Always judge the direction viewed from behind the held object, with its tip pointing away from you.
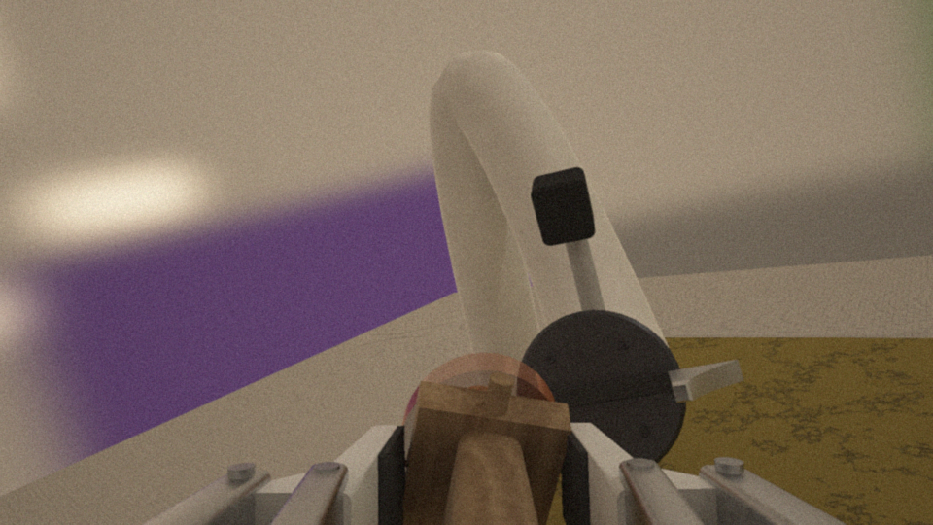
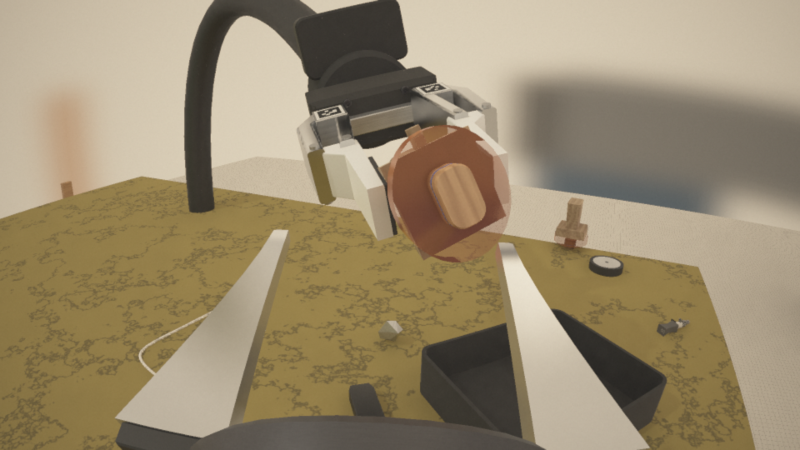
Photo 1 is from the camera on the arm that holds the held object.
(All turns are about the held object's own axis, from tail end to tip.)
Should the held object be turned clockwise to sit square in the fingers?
No
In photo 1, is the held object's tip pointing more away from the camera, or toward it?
Away
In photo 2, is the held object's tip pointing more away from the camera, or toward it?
Toward
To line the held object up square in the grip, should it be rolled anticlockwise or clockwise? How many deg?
11.4° anticlockwise
